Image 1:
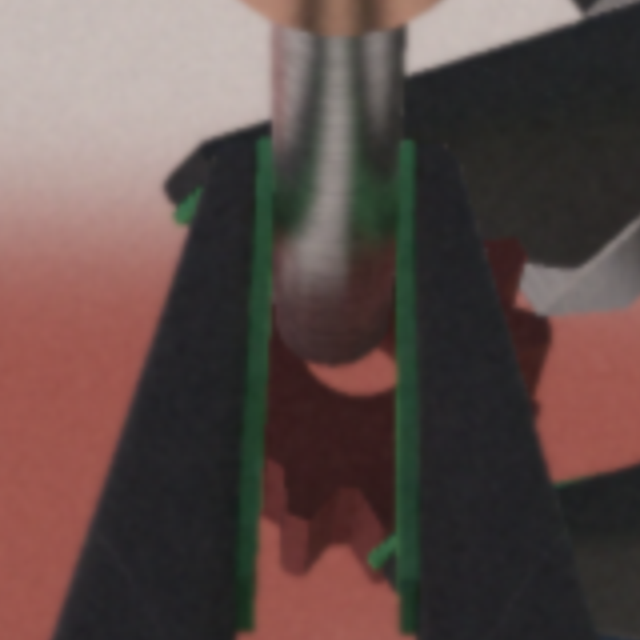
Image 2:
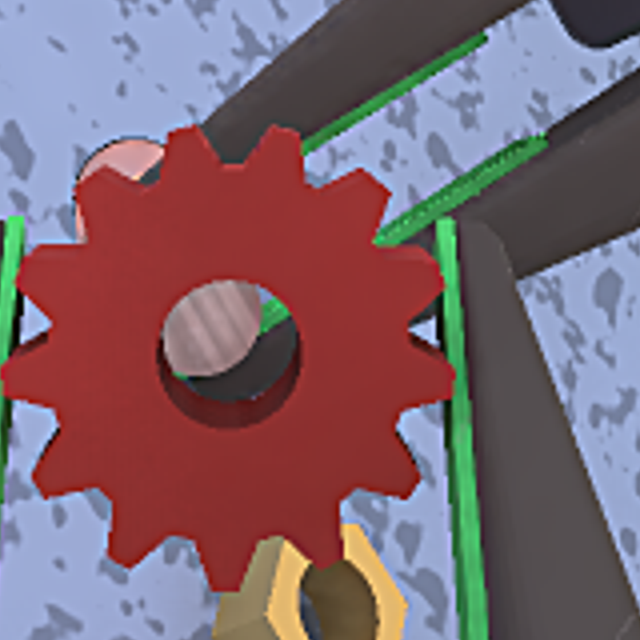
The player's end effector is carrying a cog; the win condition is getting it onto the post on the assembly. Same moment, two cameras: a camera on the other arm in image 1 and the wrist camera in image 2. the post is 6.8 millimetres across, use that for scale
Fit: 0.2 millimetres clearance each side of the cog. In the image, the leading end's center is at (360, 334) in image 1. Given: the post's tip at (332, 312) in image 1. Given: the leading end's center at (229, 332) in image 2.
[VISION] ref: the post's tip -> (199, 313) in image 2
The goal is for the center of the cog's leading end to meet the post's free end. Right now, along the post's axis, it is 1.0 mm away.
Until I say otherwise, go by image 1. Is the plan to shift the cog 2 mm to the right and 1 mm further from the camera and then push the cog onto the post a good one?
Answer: Not yet. That move goes the wrong way. Tilt the cog's rear end 2° to the right and 3° nearer to the camera, pivoting on its leading end. Move the cog 2 mm to the left and 1 mm further from the camera. Then guide it straight on.
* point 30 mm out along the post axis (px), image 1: (328, 509)
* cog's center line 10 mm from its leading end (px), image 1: (351, 395)
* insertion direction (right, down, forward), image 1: [0.03, -0.64, -0.76]
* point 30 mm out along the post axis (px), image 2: (239, 381)
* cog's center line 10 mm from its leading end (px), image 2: (229, 353)
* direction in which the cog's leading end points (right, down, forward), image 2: [-0.05, 0.14, 0.99]
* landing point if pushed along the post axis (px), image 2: (228, 331)
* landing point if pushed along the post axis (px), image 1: (360, 326)
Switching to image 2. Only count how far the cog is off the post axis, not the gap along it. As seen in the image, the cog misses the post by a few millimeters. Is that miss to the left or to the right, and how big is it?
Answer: To the right, 2 mm
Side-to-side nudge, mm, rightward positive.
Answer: -2 mm
